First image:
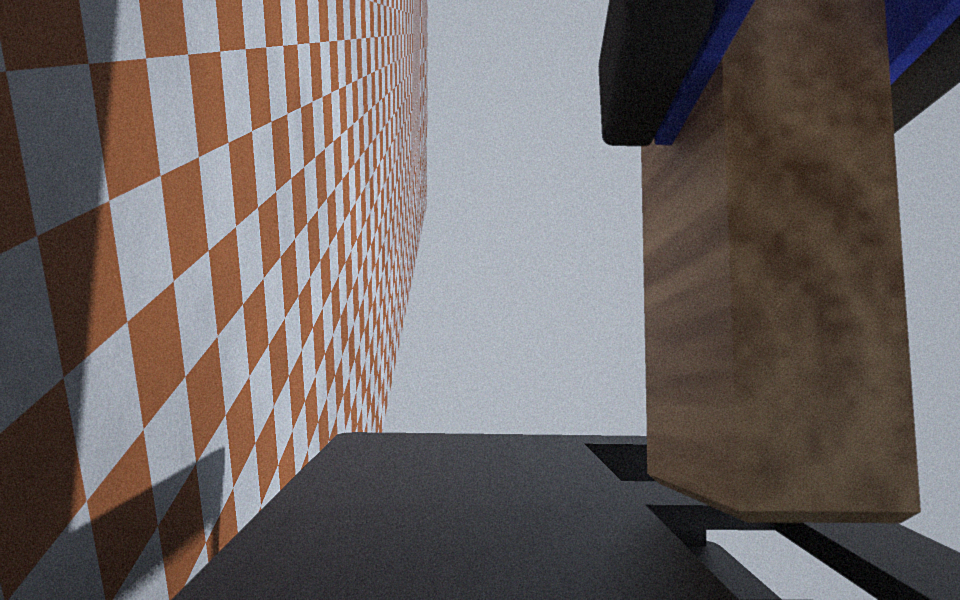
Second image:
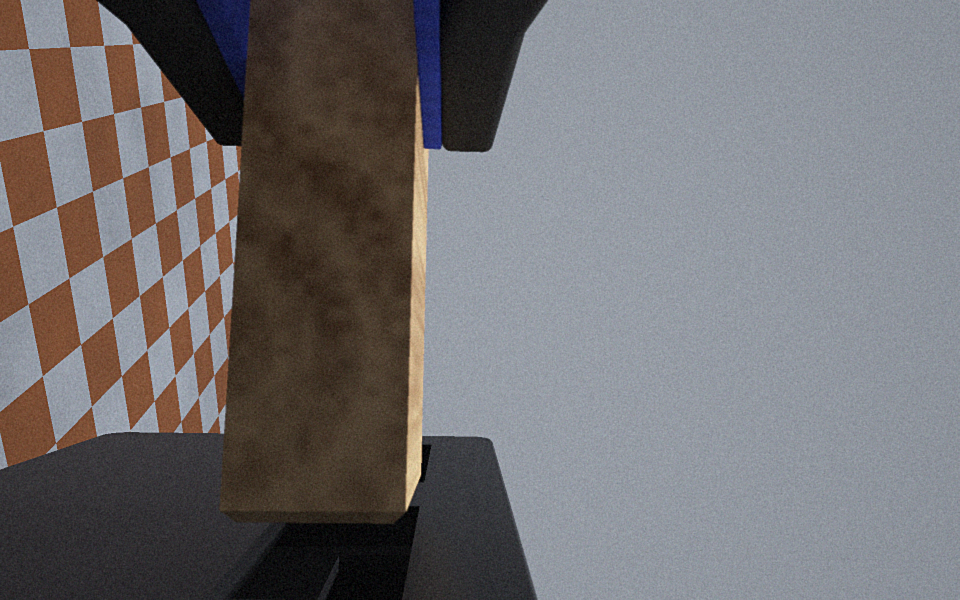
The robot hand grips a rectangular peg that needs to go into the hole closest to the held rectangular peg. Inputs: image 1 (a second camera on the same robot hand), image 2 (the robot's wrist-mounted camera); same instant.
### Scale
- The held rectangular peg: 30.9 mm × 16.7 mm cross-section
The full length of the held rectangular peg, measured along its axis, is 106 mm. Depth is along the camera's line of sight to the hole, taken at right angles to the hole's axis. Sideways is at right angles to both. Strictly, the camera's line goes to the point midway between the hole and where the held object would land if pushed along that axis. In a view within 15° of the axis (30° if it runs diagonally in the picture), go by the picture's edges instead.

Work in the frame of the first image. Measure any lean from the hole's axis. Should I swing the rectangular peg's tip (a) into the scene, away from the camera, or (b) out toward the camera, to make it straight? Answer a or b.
a
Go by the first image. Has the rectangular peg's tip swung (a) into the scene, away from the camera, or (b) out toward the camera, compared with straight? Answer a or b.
b
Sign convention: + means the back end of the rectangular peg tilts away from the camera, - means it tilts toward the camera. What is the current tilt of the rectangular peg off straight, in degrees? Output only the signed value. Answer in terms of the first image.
+6
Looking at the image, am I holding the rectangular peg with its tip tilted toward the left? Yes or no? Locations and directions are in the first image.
No
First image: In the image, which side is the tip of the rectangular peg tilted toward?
Right
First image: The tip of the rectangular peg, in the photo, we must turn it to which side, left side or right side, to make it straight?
left
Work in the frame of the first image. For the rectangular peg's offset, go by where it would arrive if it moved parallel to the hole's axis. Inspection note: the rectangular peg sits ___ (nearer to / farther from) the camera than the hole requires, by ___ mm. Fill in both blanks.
Farther from, 1 mm
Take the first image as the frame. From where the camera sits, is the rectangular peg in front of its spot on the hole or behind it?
behind
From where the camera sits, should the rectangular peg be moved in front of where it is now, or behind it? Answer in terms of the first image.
in front
